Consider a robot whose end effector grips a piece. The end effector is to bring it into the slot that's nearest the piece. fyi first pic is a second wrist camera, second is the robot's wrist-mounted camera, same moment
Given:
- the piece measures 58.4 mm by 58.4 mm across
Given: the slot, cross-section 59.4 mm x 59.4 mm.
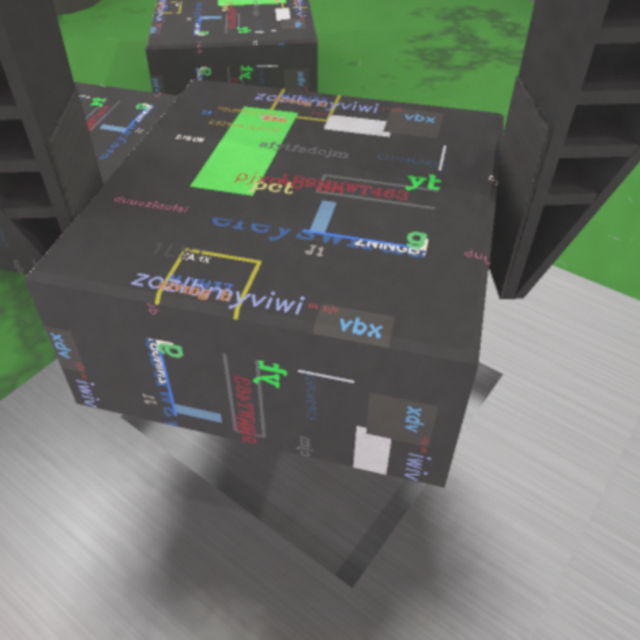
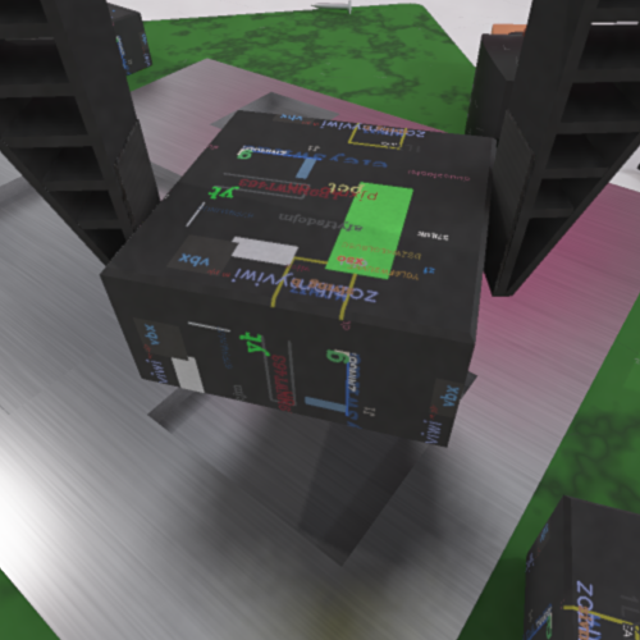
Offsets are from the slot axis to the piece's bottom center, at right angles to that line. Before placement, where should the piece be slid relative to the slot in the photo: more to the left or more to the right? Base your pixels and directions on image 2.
It should be slid more to the left.

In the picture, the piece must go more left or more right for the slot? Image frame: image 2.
More left

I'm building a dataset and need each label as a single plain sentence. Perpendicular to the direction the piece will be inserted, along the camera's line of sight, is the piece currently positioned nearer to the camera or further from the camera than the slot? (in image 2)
It is positioned further from the camera.

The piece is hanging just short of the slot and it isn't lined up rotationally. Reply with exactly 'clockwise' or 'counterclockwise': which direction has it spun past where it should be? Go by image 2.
counterclockwise

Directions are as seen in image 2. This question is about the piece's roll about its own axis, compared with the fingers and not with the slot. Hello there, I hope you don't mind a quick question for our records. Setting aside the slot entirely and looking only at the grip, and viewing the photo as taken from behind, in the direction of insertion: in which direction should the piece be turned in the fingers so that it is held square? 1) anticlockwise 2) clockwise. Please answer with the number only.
1

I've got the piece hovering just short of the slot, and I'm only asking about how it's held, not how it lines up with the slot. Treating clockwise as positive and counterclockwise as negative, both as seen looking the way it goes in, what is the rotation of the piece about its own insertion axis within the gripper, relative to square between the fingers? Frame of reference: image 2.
16°
